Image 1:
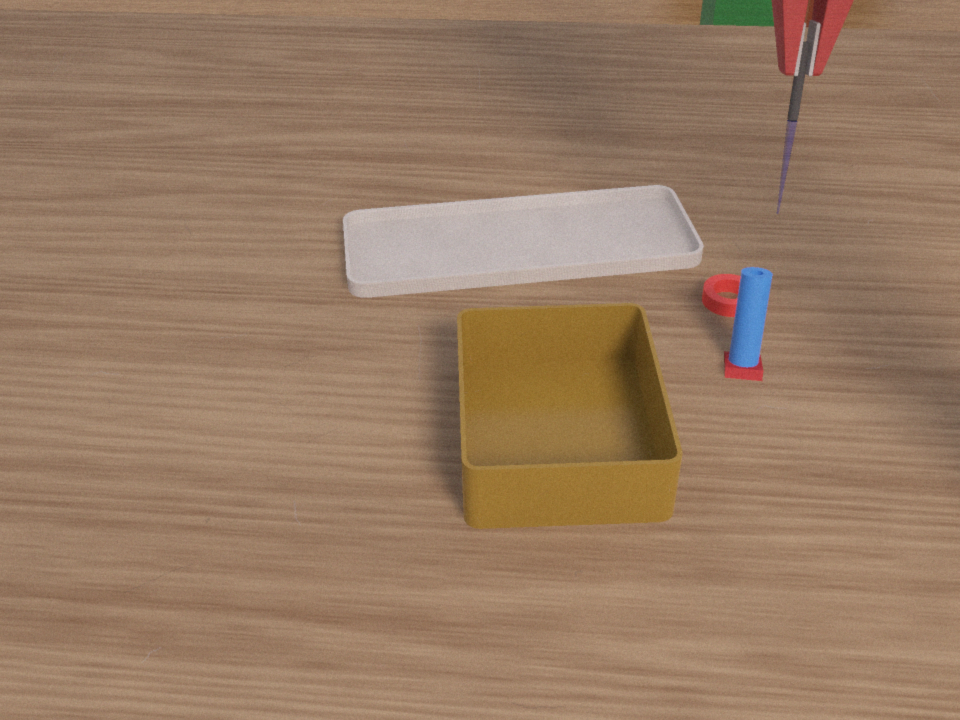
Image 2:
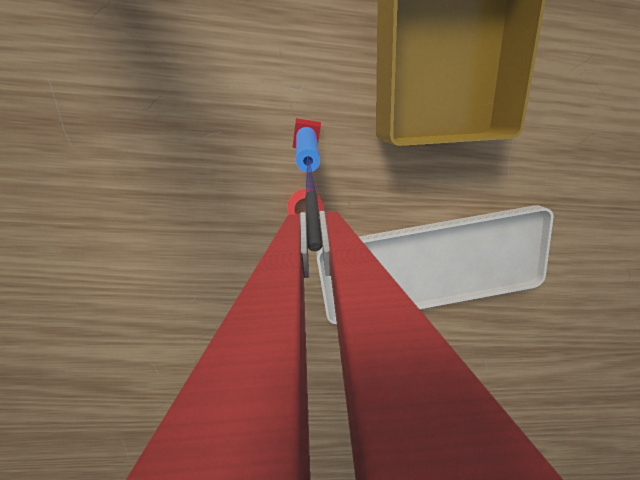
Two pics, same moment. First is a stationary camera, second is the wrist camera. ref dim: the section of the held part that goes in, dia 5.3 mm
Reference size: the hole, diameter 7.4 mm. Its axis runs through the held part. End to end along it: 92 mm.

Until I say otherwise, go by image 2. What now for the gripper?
Move the held part 18.7 mm further from the camera. Then push it straight in.
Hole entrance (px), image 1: (756, 272)
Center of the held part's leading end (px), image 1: (777, 213)
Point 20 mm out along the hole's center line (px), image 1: (761, 240)
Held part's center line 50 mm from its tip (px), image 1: (791, 123)
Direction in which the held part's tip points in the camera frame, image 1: [-0.03, 0.90, 0.44]
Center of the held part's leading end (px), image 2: (308, 156)
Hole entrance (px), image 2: (308, 161)
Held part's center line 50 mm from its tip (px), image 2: (311, 194)
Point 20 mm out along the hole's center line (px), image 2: (308, 171)
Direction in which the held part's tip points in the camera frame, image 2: [-0.06, -0.57, 0.82]
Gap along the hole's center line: 42.3 mm
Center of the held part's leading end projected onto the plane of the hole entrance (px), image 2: (306, 135)
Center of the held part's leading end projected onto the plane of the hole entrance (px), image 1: (766, 285)
